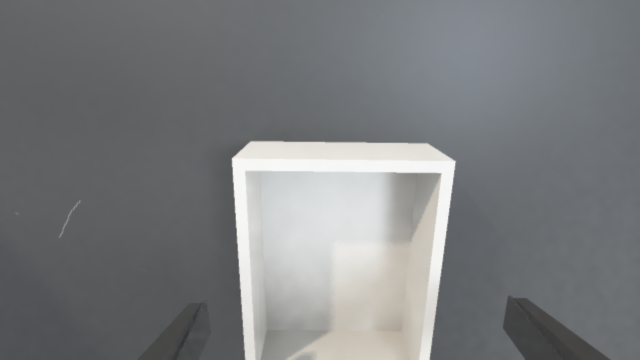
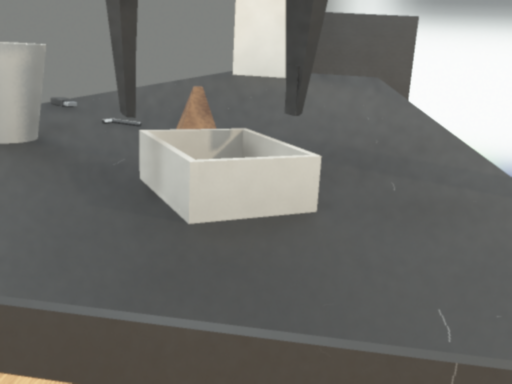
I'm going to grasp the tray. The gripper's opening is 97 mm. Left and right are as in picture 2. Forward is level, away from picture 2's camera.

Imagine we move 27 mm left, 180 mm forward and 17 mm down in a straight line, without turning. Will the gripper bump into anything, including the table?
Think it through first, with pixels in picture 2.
Path of the gripper's tip: (216, 115) to (200, 108)
Height above the table: 47 mm to 30 mm
Nothing is in the way.
Answer: No
